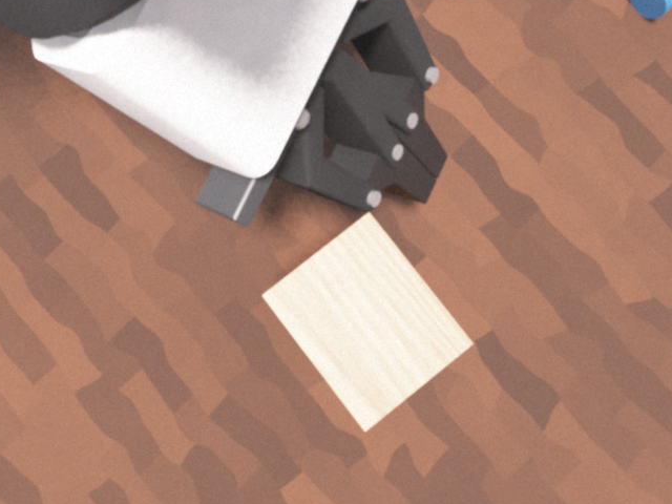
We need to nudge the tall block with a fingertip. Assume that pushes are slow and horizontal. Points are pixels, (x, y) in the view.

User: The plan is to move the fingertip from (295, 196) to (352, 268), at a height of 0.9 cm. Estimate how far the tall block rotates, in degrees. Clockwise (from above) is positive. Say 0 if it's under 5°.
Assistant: 22
